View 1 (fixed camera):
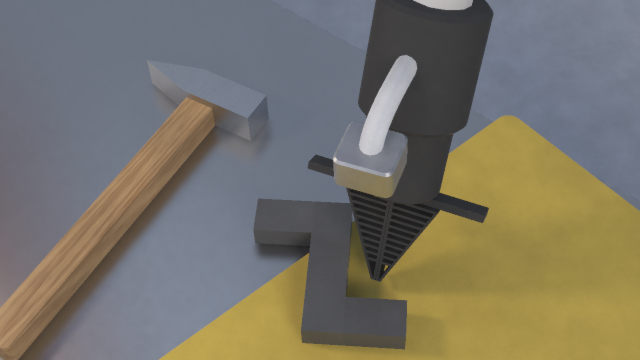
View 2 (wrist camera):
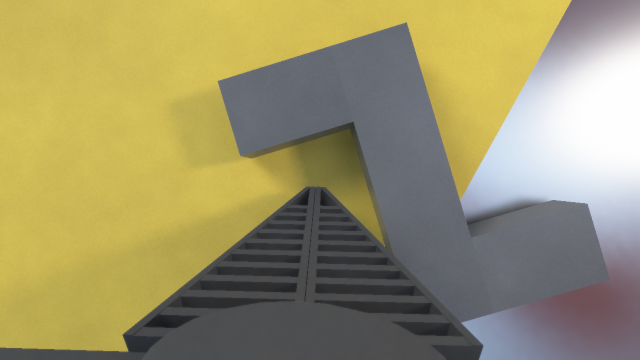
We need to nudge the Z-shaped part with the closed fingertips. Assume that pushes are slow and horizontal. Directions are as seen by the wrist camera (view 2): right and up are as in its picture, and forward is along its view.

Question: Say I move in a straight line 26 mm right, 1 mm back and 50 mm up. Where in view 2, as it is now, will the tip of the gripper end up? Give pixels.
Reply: [384, 70]

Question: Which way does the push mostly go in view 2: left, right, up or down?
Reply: up

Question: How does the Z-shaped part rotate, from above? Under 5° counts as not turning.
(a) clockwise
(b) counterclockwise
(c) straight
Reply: a
